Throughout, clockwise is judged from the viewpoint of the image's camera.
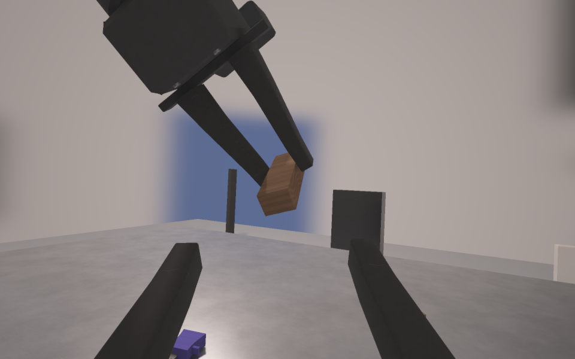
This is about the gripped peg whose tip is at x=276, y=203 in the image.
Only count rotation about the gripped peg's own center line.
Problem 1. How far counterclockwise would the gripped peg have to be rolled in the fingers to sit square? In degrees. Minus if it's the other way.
15

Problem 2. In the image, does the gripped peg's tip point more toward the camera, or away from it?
toward
